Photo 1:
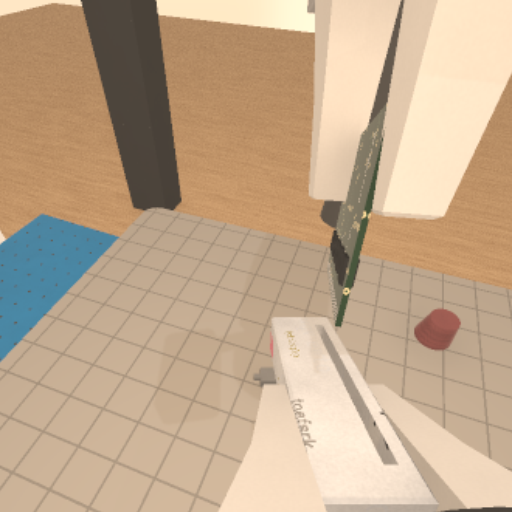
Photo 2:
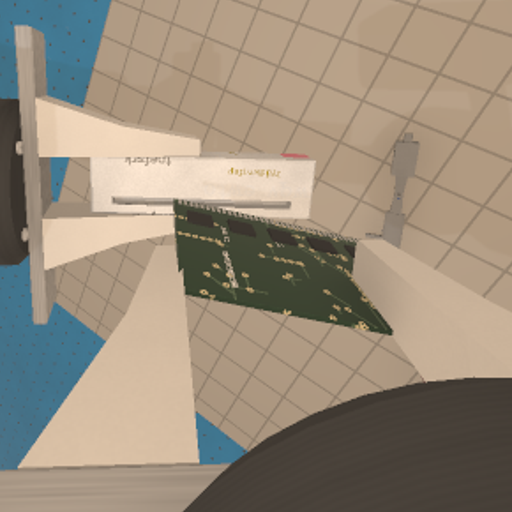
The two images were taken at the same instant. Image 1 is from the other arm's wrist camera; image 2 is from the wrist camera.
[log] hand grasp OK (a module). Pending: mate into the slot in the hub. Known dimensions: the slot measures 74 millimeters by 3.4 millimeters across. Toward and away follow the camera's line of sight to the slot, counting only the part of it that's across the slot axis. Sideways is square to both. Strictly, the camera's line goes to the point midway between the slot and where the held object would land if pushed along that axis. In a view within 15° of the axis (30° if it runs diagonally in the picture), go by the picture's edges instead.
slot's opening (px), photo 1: (343, 373)
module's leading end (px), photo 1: (332, 289)
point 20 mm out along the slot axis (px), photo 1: (352, 316)
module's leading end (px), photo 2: (269, 221)
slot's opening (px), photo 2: (201, 202)
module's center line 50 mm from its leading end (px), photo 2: (323, 316)
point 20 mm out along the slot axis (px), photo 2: (205, 219)
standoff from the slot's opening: 20.2 mm
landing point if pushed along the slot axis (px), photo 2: (258, 204)
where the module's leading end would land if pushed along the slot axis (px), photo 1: (325, 339)

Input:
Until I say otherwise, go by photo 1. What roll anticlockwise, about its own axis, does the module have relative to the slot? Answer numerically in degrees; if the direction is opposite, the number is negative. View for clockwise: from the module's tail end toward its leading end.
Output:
-12

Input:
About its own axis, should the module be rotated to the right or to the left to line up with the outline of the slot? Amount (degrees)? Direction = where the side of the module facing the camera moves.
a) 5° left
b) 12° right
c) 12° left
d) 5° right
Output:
b

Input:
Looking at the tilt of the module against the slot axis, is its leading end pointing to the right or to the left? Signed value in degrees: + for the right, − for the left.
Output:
-6

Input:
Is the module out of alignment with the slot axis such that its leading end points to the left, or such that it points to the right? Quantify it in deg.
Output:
left, 6°

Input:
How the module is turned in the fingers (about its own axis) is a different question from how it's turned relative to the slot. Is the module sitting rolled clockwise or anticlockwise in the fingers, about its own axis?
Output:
clockwise

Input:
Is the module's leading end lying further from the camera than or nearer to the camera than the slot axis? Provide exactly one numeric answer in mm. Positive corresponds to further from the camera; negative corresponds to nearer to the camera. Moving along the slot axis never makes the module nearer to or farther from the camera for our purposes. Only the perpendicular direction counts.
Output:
22.1

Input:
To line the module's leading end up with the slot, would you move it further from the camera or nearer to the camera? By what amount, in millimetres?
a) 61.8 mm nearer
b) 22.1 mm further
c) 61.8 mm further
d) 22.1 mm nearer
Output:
d

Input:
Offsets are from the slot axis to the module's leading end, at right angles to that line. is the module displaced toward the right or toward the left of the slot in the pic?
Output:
toward the left

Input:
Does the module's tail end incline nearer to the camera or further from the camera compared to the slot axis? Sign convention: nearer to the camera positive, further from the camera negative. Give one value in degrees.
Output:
-4

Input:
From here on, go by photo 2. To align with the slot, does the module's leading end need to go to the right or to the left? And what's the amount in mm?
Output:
left, 21.1 mm
